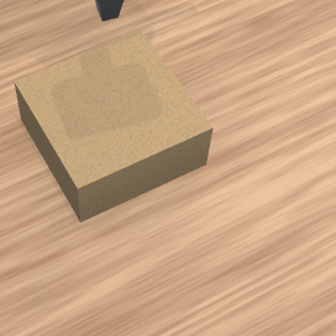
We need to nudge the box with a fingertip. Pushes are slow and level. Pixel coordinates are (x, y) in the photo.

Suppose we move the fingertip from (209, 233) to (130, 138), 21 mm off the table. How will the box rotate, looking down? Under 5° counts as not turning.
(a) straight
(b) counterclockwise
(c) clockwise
a
